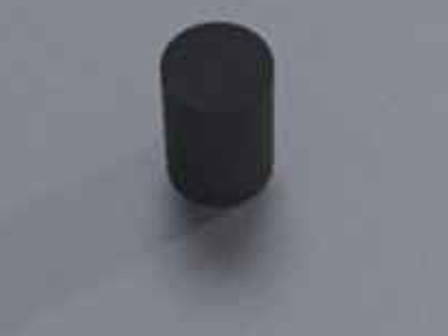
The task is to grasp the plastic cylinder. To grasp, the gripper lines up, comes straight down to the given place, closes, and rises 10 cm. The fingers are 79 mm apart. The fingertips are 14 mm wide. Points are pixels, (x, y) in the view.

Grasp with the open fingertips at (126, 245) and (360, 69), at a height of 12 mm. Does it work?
Yes
